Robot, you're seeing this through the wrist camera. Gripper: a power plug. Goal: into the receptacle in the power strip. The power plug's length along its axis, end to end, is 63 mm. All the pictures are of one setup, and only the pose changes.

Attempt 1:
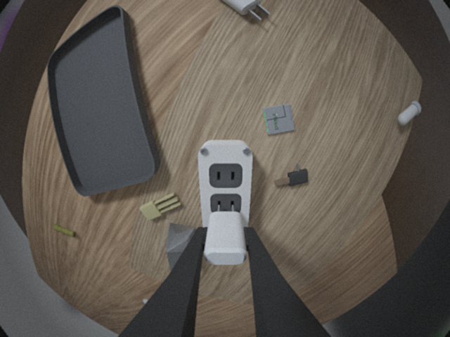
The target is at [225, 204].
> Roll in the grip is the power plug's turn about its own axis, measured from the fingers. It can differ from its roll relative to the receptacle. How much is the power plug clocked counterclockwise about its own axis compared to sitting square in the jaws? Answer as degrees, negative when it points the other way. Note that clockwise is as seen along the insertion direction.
0
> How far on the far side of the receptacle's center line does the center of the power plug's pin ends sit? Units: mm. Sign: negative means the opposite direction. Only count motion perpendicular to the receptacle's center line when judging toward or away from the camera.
0.0
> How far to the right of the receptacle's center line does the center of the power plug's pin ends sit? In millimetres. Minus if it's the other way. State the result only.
0.0
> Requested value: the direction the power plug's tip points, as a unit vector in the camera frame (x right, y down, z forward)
[0.00, -0.33, 0.95]

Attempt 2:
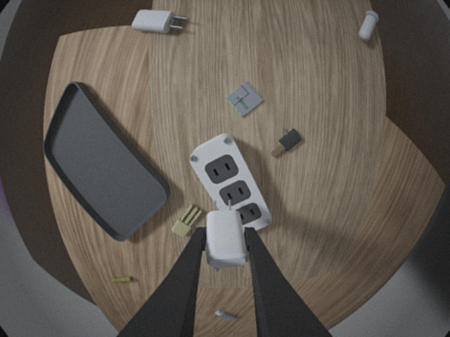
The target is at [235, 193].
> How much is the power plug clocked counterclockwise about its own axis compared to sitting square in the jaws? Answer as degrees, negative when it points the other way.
0
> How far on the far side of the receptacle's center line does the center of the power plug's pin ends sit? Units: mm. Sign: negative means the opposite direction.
-1.7
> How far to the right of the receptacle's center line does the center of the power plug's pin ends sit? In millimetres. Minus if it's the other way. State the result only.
-12.8
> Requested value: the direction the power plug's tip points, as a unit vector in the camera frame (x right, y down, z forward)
[-0.07, -0.48, 0.87]

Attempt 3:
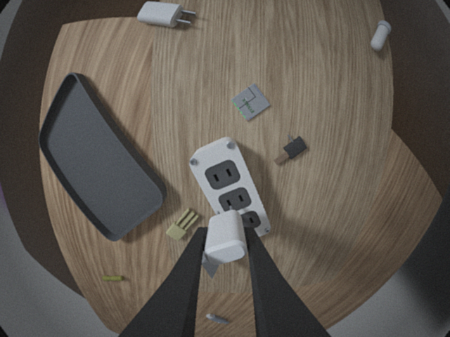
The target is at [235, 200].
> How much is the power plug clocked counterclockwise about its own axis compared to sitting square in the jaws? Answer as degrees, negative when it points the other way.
22
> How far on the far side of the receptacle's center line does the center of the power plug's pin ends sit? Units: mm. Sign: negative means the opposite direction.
4.5
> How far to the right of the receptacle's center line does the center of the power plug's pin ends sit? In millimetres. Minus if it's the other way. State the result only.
-9.7
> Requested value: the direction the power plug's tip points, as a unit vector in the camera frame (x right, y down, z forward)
[-0.01, -0.22, 0.97]
